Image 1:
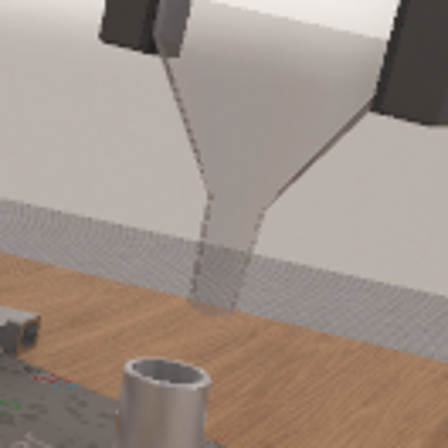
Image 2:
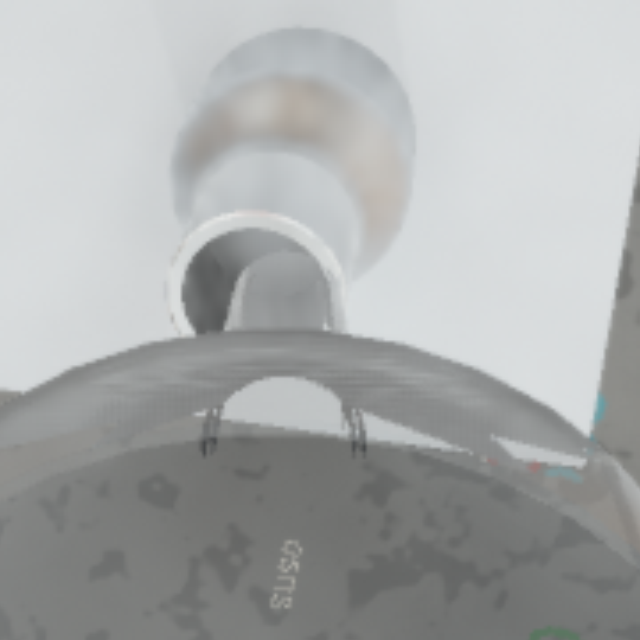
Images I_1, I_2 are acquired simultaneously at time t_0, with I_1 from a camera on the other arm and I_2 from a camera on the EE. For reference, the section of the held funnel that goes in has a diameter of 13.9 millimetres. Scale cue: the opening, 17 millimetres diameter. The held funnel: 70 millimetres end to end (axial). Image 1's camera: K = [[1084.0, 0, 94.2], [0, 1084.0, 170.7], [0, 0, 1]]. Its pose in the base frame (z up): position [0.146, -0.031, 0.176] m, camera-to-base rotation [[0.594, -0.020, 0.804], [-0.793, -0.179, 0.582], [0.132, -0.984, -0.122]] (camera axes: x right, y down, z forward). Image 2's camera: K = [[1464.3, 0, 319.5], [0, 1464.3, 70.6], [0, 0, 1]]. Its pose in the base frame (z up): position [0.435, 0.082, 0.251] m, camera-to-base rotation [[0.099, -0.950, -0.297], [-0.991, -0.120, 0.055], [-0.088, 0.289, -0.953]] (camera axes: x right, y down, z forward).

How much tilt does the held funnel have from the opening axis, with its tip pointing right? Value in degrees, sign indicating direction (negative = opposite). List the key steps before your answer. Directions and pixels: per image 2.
Tip at (287, 301)
30 mm back along its center line: (283, 465)
If it were straight, that would be at (247, 462)
The difference has a component of 34.9 px right
At about 12.21 px/mm, that's 34.9 / 12.21 = 2.9 mm
Its tail end leans asin(2.9 / 30) = 6° that way, so its tip points left
Final answer: -6
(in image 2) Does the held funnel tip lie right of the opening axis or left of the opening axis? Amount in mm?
3.4 mm right
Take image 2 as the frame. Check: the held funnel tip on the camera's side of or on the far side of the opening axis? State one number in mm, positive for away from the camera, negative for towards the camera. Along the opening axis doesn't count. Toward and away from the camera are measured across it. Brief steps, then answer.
Image 2: tip at (287, 301), opening at (255, 297)
Image 1: tip at (210, 308), opening at (167, 371)
Let g be the gap along the axis, d the offset away from image 2's camera, and s the offset to the right in image 2
s ≈ 3.4 mm
In image 2 it looks -0.5 mm out along the axis: 0.45 g + 0.89 d - 0.02 s = -0.5
In image 1 it looks 16.1 mm out along the axis: 0.96 g - 0.22 d - 0.18 s = 16.1
Solving: g = 15.5 mm, d = -8.3 mm
Final answer: -8.3
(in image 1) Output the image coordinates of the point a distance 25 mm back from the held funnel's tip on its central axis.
(235, 207)
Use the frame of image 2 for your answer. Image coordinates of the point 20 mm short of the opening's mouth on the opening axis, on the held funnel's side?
(229, 384)
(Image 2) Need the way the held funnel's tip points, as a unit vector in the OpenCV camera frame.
[-0.01, -0.30, 0.96]
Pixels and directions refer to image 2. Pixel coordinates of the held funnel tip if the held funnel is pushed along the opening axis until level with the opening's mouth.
(302, 240)
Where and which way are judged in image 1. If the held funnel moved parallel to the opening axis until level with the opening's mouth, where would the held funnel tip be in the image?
(201, 371)
